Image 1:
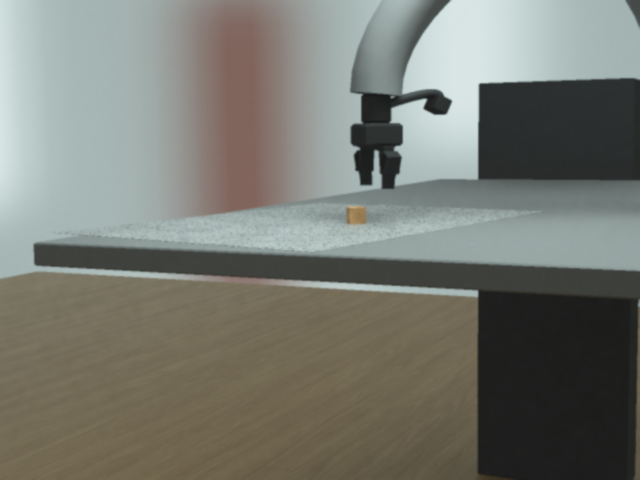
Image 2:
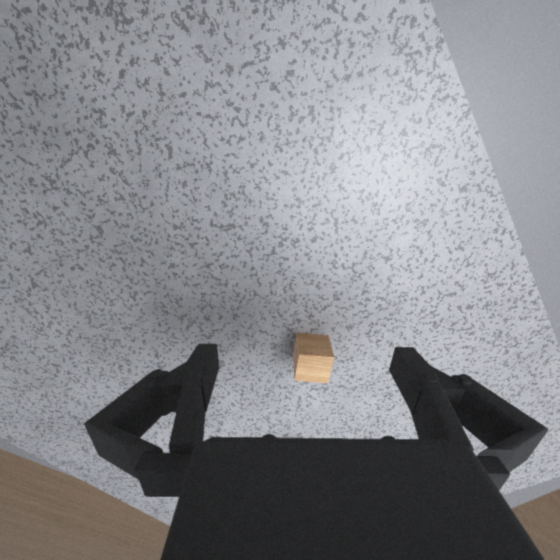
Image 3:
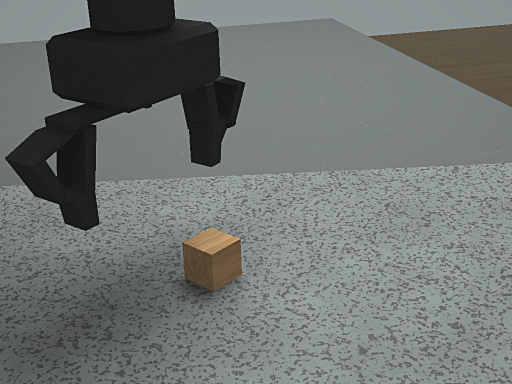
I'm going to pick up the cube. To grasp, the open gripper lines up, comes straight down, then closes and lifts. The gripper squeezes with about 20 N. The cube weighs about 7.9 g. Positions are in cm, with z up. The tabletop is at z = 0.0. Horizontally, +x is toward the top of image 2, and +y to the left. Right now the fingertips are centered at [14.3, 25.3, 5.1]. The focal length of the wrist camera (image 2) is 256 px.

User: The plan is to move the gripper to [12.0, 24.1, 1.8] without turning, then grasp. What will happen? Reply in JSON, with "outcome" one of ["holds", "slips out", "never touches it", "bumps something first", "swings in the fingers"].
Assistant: {"outcome": "holds"}
